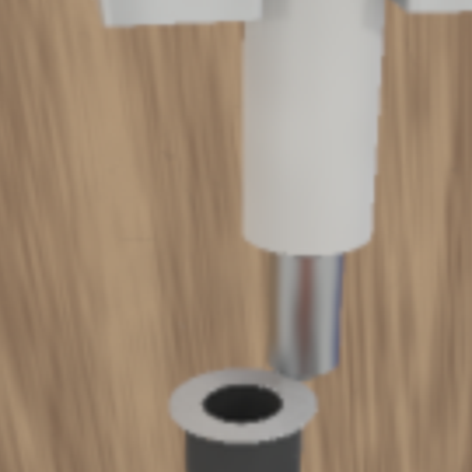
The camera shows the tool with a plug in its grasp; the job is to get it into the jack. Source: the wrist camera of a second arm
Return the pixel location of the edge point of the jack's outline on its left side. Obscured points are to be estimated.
(201, 403)

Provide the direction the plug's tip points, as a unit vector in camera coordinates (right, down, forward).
[0.02, 0.87, 0.49]

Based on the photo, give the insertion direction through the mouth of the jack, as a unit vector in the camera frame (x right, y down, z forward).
[0.03, 0.86, 0.51]

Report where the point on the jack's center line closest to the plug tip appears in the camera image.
(242, 389)

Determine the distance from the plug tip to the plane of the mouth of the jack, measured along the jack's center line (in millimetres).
1.2

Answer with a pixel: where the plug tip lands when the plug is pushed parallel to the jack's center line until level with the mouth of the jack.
(302, 383)

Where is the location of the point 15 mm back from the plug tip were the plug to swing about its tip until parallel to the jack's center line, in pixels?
(304, 179)

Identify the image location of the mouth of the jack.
(242, 403)

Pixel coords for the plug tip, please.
(302, 369)

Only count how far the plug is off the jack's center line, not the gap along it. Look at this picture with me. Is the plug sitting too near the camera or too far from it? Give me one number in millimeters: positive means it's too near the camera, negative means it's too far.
-3.1 mm

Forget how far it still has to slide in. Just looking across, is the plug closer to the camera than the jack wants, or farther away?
farther away

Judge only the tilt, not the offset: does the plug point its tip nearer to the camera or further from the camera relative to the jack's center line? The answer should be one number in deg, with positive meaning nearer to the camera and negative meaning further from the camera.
1
